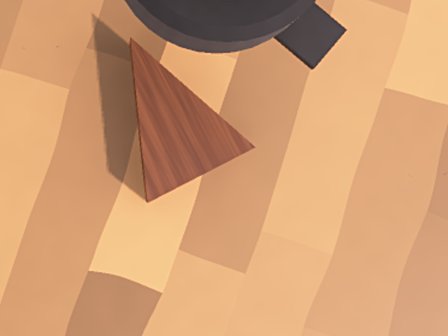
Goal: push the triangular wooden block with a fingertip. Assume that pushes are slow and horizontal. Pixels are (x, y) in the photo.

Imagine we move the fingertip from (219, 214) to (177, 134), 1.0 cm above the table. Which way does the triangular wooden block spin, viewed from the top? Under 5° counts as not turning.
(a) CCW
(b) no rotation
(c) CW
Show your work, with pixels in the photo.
In the photo, it goes mostly up.
The center of mass is at (175, 130).
The push's line passes through the center of mass.
Pushing up, through the center of mass, slides it with almost no turn.
Answer: b
